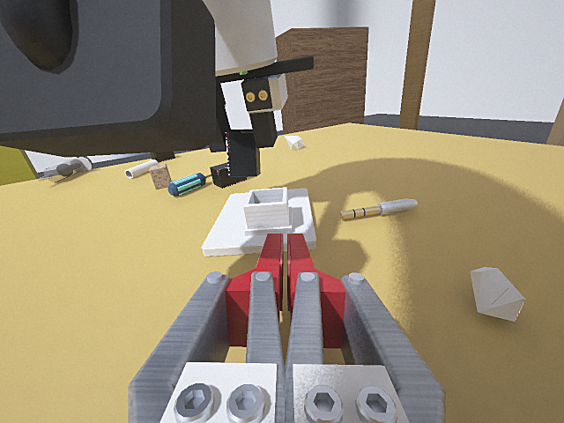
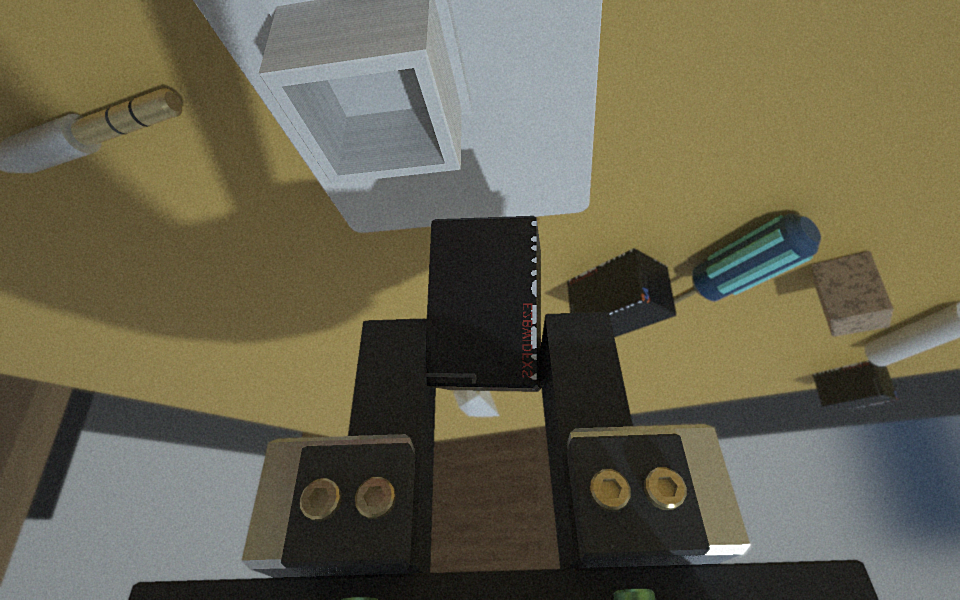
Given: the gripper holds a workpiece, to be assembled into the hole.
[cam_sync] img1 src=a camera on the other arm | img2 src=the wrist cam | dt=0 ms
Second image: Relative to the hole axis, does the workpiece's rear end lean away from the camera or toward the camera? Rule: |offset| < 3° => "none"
away

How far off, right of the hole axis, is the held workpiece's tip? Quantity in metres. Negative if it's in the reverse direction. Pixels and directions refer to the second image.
0.0247

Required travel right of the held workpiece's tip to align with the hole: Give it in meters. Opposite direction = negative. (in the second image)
-0.0247

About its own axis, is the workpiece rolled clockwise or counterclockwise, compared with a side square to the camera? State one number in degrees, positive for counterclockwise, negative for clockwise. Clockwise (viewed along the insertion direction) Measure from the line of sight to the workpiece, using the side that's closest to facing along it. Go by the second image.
8.4

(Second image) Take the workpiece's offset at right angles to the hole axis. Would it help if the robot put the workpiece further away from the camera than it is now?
No

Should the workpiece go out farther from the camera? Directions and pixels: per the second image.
No

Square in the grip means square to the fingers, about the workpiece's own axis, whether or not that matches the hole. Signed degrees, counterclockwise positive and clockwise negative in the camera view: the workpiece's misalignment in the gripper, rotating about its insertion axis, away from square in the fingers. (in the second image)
8.1°

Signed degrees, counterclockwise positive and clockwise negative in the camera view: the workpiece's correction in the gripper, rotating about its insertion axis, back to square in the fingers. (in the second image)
-8.1°
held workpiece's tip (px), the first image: (245, 175)
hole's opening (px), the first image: (266, 195)
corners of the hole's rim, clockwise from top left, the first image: (252, 191), (283, 188), (282, 201), (247, 204)
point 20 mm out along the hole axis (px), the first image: (262, 167)
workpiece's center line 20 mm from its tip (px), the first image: (244, 149)
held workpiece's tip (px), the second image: (490, 234)
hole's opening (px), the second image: (371, 128)
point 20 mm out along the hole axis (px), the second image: (359, 219)
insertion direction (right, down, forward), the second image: [0.00, -0.90, 0.44]
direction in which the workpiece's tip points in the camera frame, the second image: [0.03, -0.98, 0.21]
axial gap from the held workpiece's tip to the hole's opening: 0.0070 m
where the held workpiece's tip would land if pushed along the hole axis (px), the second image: (490, 208)
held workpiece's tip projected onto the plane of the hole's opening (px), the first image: (246, 184)
